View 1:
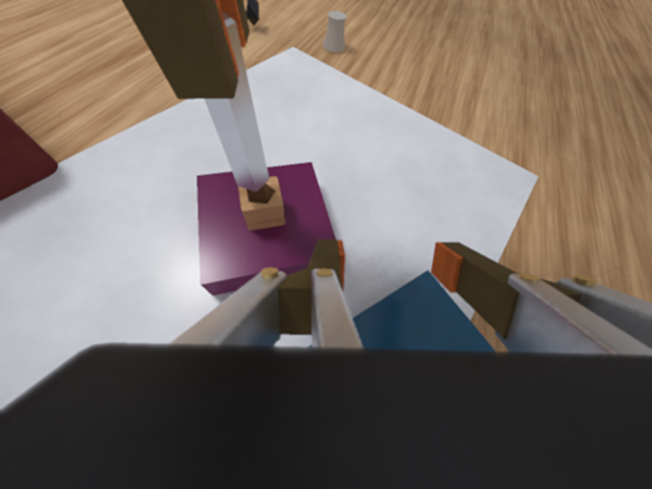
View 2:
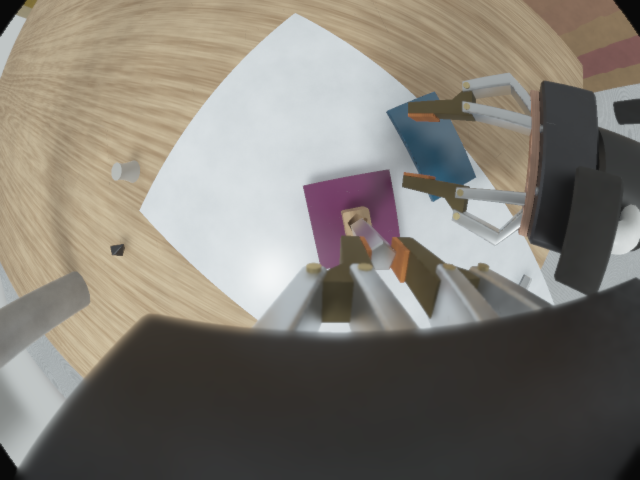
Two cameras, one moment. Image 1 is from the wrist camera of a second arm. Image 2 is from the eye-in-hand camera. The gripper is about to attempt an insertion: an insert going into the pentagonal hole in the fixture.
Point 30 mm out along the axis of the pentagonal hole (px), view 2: (364, 231)
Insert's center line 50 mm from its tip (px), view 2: (376, 250)
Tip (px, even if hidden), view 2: (360, 228)
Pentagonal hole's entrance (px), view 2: (358, 224)
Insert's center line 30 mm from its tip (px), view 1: (236, 124)
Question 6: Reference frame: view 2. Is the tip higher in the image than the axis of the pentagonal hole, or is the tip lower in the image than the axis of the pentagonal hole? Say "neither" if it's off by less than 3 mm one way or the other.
neither
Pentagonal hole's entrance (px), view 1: (260, 192)
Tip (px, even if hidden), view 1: (253, 180)
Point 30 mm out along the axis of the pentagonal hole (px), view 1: (249, 144)
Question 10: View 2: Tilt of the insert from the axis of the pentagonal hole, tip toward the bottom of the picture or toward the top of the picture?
Up
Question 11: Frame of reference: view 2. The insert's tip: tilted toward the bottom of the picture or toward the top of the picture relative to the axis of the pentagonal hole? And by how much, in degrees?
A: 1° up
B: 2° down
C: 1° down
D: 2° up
D
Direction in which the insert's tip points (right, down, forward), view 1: [-0.05, 0.46, 0.89]
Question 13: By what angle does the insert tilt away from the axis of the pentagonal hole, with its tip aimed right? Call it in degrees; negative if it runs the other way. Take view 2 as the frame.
-1
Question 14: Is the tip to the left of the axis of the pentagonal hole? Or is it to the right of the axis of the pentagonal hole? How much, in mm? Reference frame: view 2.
Right, 0.5 mm
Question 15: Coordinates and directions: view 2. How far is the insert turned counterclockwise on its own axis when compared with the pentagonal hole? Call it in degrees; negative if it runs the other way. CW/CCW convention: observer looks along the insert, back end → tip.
-13
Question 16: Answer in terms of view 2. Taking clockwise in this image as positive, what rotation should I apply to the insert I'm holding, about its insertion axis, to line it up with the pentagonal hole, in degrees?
-13°
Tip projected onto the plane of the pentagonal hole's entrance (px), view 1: (256, 193)
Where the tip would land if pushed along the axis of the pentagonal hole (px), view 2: (358, 226)
